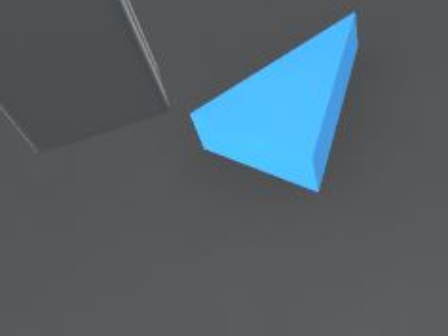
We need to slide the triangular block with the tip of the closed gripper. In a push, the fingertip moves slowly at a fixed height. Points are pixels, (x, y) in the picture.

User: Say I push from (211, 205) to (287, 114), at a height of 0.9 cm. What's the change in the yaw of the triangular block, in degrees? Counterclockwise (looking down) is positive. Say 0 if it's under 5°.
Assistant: 0
